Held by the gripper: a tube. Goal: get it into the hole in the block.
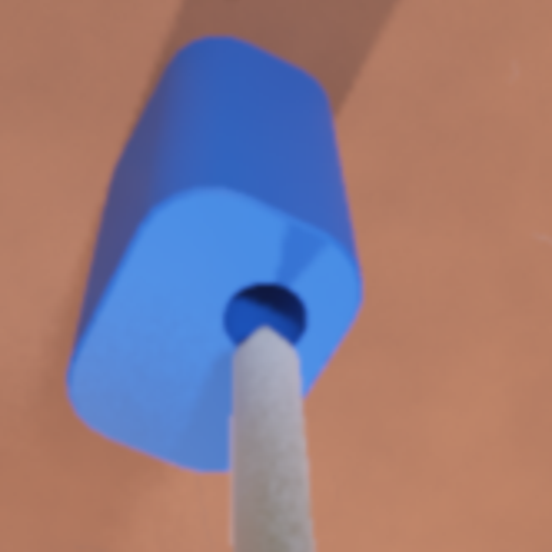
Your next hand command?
It's lined up and straight, so guide it straight in.
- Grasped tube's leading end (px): (264, 334)
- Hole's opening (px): (265, 319)
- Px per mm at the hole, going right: 7.3
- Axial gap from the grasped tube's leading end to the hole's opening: 3.9 mm
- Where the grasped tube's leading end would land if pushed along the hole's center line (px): (263, 319)
